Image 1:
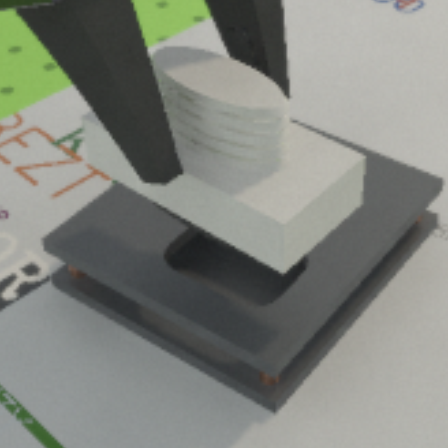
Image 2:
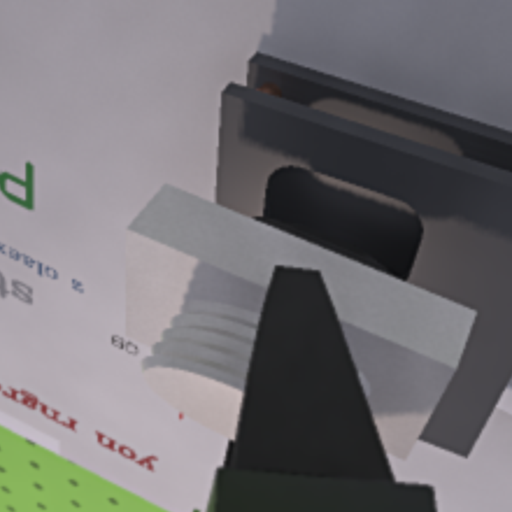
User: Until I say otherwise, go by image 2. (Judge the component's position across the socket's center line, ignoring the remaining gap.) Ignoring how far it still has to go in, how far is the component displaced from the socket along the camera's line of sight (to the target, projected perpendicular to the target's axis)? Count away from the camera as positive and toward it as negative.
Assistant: -3 mm

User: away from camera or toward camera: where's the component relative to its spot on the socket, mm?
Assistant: toward camera, 3 mm

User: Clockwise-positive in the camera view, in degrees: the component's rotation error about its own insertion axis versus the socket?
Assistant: 3°

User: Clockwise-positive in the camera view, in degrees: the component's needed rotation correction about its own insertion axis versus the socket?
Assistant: -3°
